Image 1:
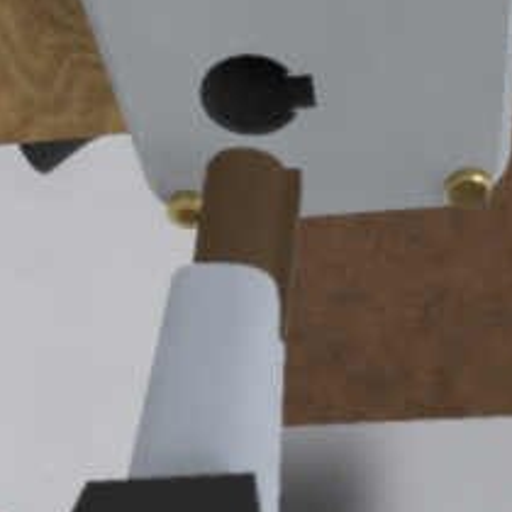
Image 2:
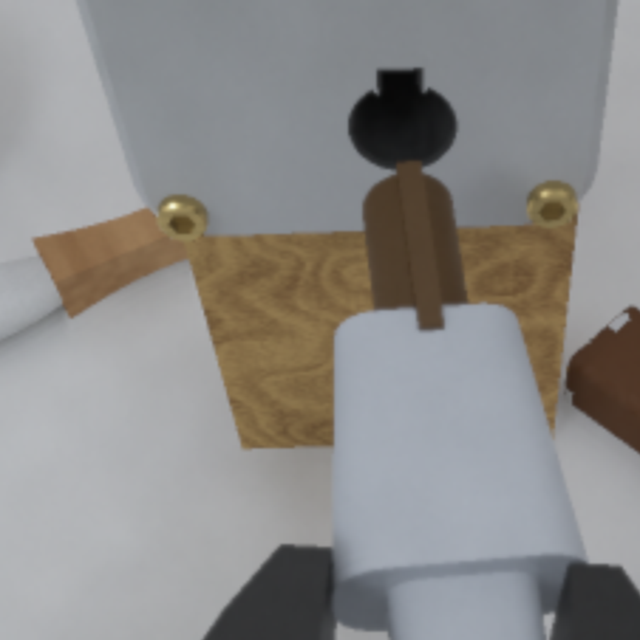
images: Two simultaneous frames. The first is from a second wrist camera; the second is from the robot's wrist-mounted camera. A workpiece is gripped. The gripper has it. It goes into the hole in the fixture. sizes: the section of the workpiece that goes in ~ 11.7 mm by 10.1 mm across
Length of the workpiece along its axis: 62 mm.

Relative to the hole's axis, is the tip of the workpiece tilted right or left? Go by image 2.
Left
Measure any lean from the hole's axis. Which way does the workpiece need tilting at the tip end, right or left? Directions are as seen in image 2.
Right
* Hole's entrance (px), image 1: (250, 96)
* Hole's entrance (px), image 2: (402, 128)
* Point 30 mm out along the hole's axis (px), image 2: (405, 330)
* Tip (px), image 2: (406, 203)
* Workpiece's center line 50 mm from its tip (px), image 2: (463, 613)
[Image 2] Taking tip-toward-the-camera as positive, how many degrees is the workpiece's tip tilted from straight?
4 degrees
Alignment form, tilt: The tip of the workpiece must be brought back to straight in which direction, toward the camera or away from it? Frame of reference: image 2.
The tip must be brought back 4° away from the camera.
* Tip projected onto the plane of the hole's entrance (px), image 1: (251, 98)
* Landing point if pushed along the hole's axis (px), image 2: (405, 127)
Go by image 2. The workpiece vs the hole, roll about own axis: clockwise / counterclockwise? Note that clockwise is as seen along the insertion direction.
Clockwise
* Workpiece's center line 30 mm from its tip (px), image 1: (219, 402)
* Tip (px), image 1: (247, 174)
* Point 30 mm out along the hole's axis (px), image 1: (238, 296)
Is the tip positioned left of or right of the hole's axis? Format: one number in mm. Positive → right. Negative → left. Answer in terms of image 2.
0
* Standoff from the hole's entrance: 12 mm
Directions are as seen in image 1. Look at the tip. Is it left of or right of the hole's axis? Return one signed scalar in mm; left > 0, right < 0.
0
